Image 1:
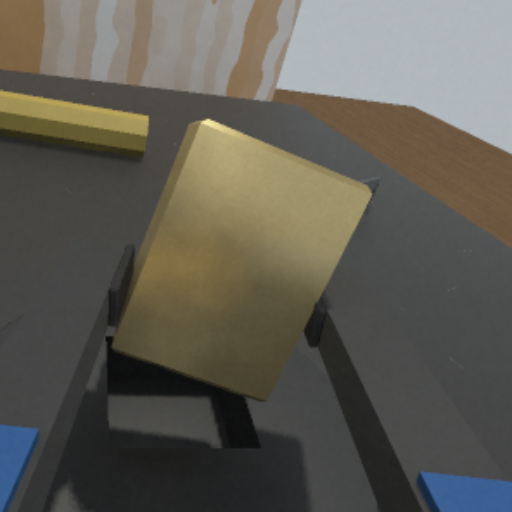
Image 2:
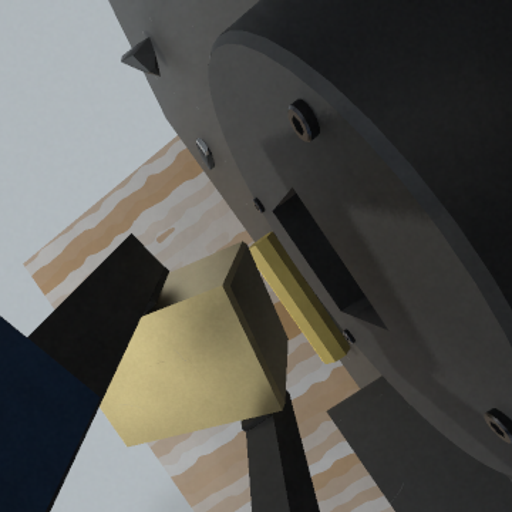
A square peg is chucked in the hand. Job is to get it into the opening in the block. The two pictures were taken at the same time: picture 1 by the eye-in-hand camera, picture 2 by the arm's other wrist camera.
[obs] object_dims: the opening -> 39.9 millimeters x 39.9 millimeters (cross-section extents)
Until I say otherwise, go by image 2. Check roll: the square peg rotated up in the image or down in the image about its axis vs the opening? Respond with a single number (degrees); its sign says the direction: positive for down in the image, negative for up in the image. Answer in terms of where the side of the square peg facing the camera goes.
11.6
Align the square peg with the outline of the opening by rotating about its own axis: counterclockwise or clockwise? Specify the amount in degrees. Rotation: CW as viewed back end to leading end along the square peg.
Counterclockwise, 11.6 degrees
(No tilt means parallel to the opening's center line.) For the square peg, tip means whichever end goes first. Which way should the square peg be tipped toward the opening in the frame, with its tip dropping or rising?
rising
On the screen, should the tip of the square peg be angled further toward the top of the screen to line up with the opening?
Yes
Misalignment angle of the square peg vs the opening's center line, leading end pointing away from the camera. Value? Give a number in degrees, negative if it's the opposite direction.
-13.9
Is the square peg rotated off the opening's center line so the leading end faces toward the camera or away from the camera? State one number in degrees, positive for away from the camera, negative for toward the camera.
-13.9
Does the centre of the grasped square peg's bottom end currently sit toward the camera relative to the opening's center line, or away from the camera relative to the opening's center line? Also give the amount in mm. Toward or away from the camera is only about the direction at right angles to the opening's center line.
Toward, 4.0 mm
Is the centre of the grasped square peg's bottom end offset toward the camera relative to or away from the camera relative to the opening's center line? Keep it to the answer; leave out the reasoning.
Toward
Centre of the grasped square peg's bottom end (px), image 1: (184, 343)
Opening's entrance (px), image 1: (176, 386)
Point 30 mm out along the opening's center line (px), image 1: (199, 307)
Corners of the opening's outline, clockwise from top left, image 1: (105, 335), (226, 341), (261, 447), (109, 448)
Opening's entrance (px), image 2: (321, 261)
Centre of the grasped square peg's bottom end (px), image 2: (264, 317)
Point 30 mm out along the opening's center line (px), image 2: (233, 324)
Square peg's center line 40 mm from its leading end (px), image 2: (146, 357)
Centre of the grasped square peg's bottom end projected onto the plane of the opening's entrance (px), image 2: (331, 270)
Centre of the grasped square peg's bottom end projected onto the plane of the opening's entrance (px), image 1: (168, 399)
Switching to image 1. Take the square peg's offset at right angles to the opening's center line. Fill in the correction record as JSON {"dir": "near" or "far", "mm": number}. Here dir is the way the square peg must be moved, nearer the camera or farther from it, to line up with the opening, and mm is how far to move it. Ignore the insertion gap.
{"dir": "far", "mm": 5.2}
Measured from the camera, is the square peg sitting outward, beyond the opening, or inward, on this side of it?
Inward
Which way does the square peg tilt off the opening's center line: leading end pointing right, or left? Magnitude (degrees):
Left, 7.5 degrees
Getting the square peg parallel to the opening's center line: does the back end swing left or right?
Left
